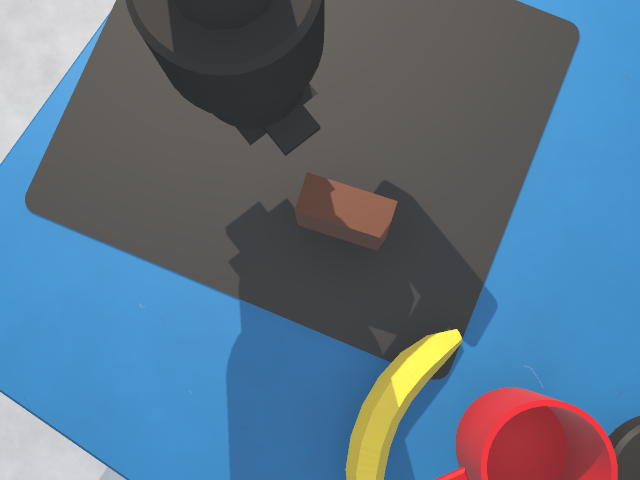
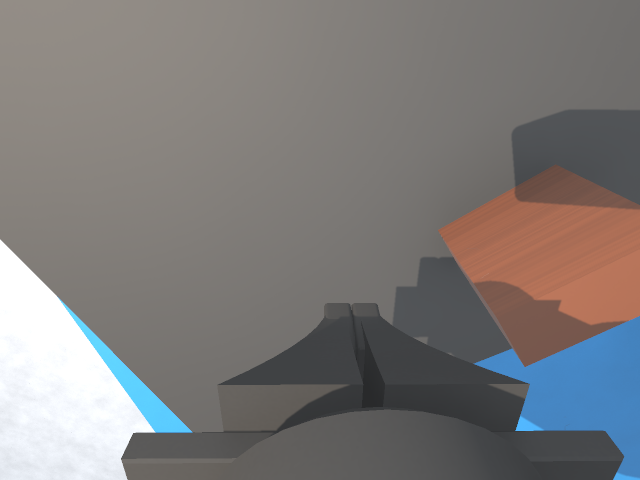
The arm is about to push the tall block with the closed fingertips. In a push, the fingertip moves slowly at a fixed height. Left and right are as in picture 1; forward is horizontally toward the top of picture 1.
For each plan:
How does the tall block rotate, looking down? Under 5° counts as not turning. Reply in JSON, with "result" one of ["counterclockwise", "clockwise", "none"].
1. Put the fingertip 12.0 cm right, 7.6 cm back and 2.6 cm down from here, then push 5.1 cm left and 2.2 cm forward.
{"result": "counterclockwise"}
